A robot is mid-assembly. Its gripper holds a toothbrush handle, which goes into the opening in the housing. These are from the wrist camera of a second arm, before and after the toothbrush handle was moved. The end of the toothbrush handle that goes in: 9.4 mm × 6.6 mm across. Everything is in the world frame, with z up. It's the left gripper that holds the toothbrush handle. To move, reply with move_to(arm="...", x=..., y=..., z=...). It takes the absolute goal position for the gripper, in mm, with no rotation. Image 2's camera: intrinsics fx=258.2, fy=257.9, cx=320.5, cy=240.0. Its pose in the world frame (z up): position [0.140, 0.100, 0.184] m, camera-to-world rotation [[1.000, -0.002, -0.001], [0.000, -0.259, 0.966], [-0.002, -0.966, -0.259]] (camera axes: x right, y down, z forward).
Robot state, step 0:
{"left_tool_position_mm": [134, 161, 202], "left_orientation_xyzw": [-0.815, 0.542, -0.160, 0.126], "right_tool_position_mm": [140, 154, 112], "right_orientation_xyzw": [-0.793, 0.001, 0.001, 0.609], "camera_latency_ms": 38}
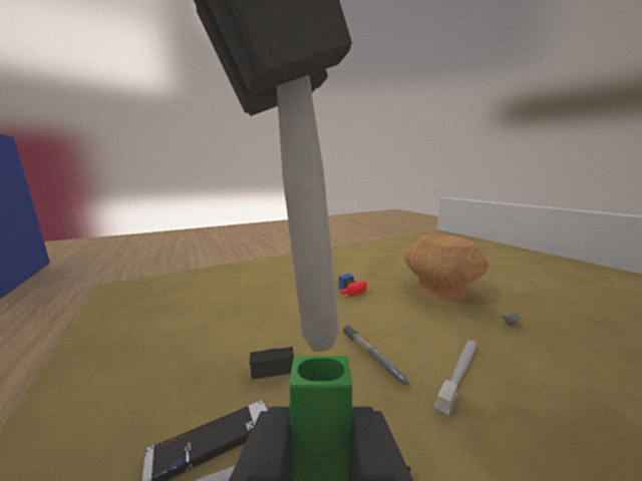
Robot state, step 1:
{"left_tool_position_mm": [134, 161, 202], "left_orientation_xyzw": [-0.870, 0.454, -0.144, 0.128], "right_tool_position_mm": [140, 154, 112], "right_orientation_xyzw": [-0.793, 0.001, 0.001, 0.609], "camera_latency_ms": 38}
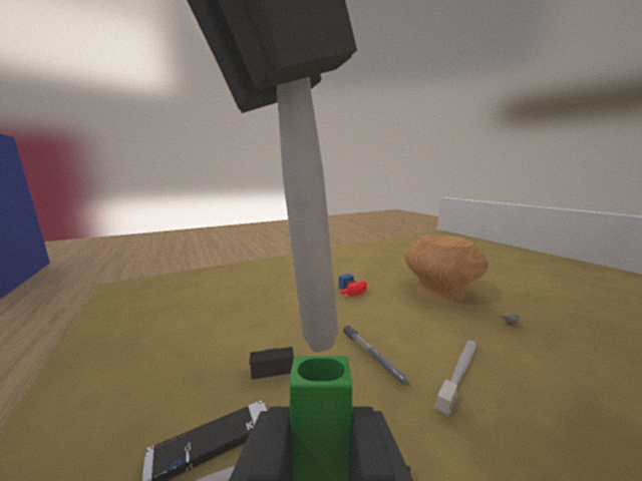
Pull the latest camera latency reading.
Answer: 38 ms

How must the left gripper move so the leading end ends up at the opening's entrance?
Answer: move_to(arm="left", x=134, y=164, z=193)
